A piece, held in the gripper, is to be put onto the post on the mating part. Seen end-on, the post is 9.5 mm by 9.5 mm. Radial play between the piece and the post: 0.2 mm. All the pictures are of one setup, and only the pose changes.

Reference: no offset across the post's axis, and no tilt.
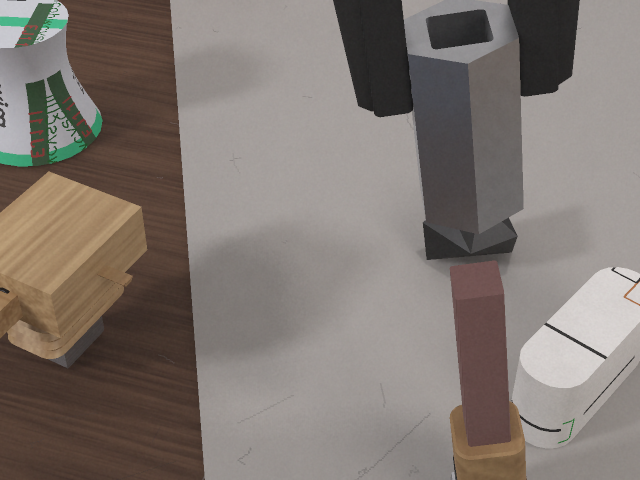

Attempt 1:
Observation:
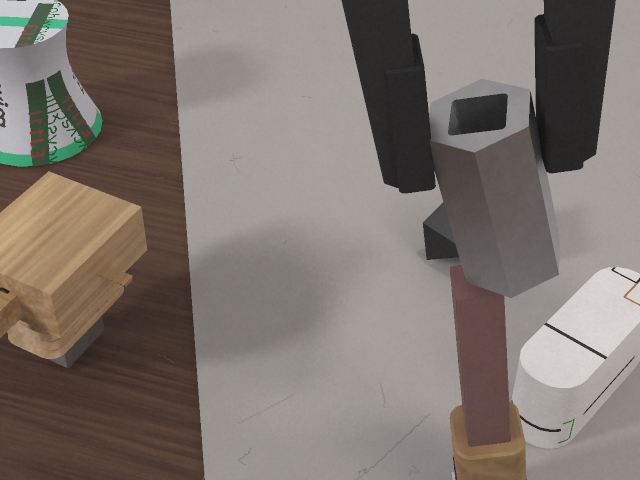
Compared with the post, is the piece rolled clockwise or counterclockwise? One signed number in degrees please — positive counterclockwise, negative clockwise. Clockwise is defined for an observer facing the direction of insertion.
-12
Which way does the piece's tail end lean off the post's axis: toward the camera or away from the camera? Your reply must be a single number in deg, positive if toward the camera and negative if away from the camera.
+1
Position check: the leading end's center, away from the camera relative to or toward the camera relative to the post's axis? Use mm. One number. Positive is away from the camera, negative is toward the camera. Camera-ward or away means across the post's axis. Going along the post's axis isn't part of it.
+1
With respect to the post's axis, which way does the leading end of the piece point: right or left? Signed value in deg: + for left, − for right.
-8
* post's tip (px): (476, 279)
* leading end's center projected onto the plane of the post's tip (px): (513, 274)
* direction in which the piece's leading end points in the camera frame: [0.28, 0.70, 0.65]

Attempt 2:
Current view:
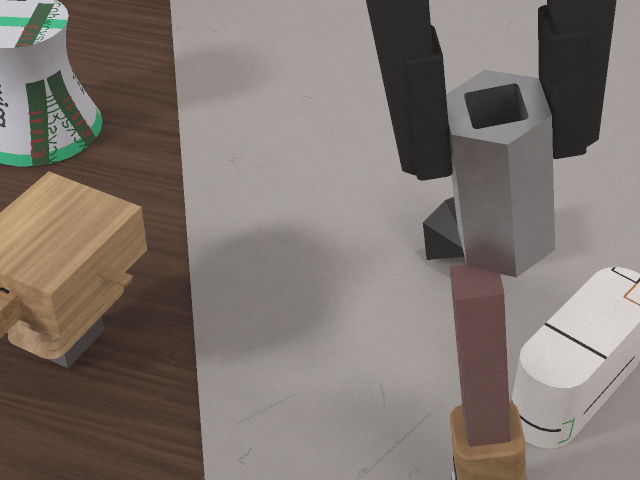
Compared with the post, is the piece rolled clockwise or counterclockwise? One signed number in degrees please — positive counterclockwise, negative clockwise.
+2
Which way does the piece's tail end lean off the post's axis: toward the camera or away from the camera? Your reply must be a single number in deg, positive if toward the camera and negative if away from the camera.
+6
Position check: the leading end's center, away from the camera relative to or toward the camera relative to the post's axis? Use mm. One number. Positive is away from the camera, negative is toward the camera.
+10
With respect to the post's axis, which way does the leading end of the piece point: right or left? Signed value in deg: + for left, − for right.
-1
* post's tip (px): (476, 279)
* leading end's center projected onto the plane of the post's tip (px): (505, 244)
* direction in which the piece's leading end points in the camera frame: [0.17, 0.66, 0.74]
